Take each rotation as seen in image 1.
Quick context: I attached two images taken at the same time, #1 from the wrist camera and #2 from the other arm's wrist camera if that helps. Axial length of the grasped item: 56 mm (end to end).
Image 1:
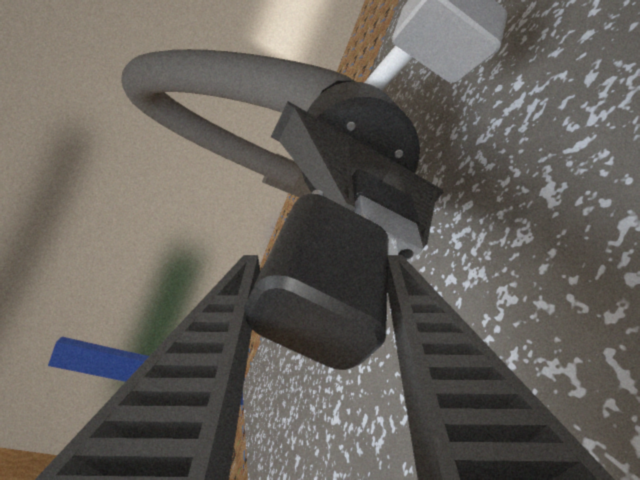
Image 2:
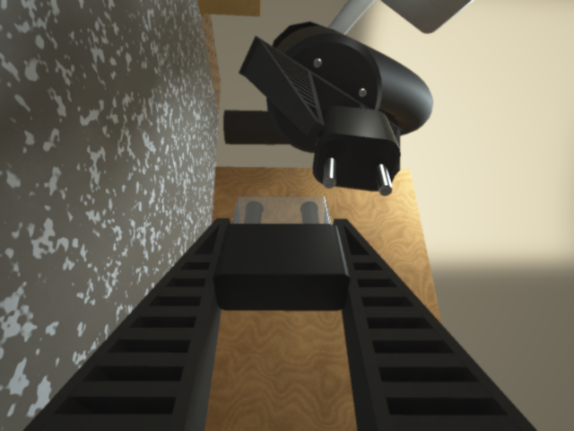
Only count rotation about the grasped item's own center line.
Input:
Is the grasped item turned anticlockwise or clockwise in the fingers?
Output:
Clockwise
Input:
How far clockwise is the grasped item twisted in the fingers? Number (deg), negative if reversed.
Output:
26.6
